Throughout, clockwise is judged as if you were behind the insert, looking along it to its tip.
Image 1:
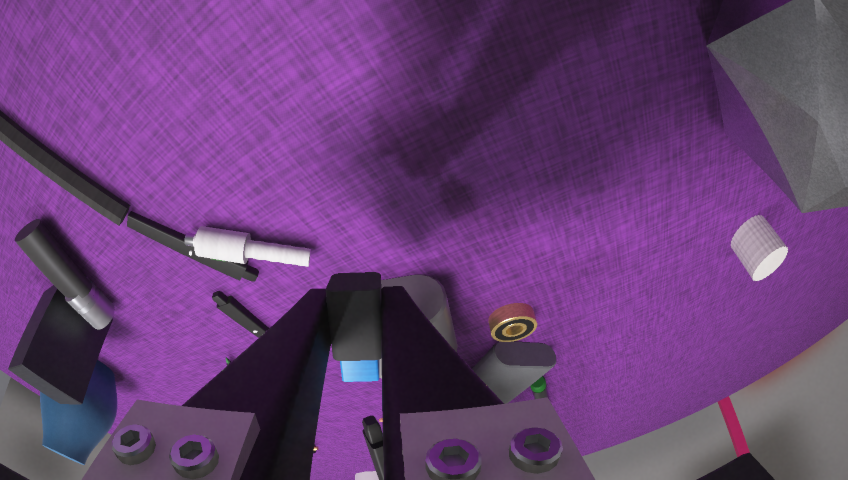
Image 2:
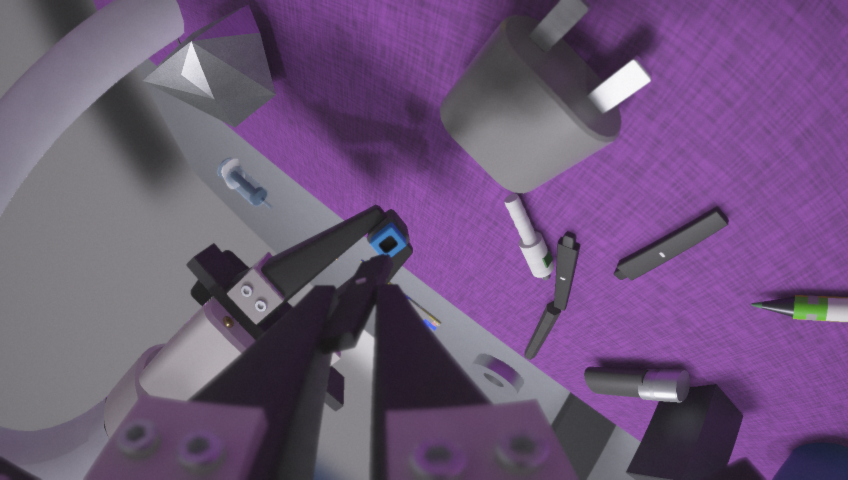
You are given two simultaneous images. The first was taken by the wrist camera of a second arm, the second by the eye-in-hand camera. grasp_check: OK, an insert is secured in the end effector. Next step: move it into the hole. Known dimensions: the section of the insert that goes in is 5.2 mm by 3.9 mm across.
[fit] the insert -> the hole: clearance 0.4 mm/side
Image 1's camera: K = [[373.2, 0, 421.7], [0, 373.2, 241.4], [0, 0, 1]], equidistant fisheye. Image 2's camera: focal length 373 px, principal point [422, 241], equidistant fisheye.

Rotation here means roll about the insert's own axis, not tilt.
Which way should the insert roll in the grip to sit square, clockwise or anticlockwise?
clockwise
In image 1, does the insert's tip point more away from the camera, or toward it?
toward
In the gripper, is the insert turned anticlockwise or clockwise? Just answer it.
anticlockwise
